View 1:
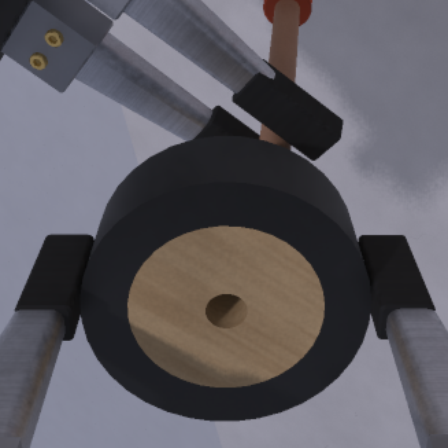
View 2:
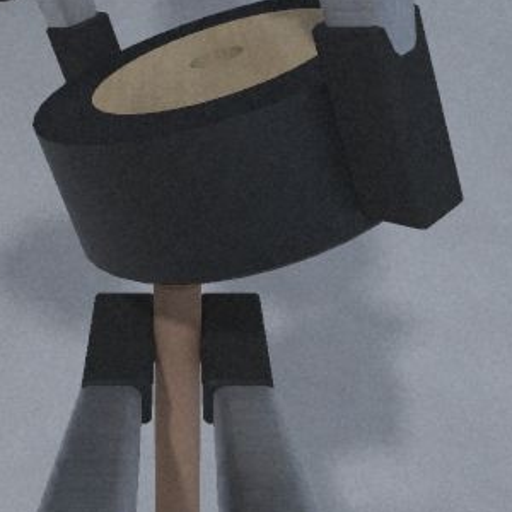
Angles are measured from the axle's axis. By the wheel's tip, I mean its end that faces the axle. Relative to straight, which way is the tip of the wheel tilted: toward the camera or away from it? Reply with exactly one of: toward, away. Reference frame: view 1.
away
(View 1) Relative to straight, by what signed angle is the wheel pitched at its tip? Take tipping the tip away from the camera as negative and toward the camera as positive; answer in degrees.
-18°
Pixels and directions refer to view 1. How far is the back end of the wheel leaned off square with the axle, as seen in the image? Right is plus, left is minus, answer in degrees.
5°
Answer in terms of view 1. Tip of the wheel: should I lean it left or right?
Right.
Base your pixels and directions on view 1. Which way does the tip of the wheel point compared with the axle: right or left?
Left
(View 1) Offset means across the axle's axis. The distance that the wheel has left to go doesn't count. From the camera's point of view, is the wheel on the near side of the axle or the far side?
The far side.
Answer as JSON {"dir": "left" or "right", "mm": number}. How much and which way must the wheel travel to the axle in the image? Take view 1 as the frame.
{"dir": "right", "mm": 8}
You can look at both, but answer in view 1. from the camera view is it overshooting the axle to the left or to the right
to the left
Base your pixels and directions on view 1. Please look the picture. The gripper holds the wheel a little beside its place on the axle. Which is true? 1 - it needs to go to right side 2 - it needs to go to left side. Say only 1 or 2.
1
